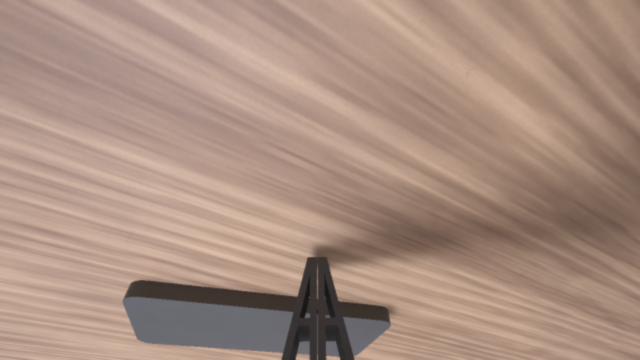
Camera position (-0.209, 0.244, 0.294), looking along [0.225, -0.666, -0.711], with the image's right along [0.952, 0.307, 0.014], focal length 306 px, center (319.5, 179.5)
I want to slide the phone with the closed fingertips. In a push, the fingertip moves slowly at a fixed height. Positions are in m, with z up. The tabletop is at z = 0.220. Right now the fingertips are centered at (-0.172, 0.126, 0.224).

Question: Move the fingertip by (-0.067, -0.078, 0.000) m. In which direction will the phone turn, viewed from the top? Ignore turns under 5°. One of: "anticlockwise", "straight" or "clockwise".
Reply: anticlockwise
